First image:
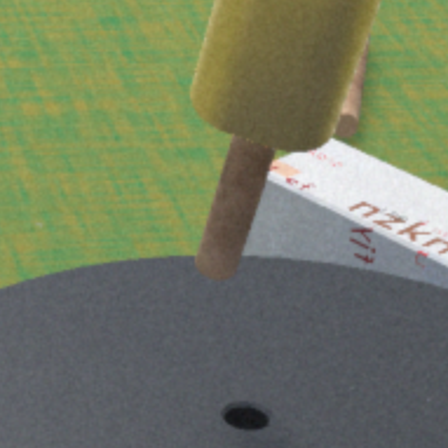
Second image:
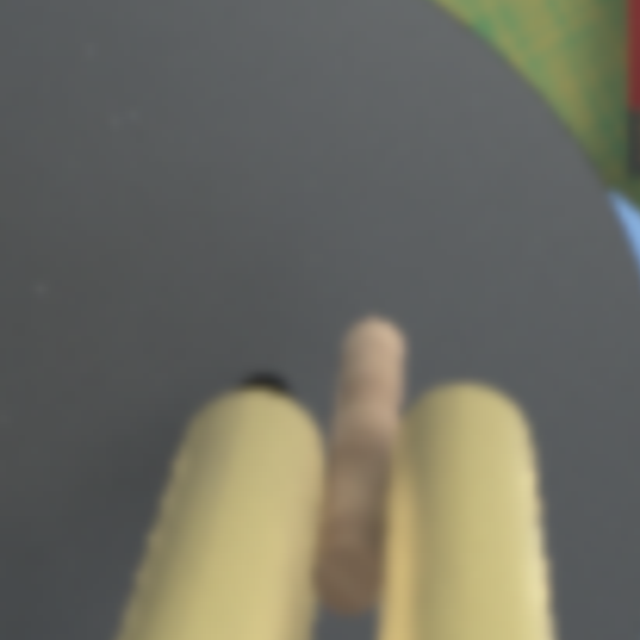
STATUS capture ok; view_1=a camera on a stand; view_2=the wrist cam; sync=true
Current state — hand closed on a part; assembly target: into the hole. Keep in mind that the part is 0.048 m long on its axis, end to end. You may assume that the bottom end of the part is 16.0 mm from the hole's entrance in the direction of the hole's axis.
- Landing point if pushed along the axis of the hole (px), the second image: (331, 329)
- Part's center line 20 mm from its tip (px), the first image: (253, 145)
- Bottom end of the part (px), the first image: (216, 263)
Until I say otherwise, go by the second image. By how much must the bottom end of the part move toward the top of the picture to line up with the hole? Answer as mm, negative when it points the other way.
-7.2
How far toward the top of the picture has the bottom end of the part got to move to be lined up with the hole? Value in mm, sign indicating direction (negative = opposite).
-7.2
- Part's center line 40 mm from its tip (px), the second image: (354, 530)
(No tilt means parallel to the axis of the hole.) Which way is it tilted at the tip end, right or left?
right
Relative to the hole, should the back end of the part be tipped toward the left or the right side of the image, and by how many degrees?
Toward the right side, 16 degrees
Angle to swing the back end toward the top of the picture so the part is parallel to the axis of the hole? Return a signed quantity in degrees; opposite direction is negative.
12
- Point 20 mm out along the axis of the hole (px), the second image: (310, 439)
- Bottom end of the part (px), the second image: (373, 348)
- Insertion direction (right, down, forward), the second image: [-0.33, -0.03, 0.94]
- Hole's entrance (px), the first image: (247, 415)
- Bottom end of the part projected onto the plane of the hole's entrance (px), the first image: (204, 376)
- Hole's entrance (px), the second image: (263, 405)
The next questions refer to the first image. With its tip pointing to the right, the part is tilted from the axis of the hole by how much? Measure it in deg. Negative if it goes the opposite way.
-8
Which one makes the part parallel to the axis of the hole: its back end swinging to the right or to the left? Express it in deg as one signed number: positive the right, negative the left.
-8
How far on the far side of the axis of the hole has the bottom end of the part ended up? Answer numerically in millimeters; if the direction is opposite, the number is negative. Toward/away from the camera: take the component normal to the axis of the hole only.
8.0
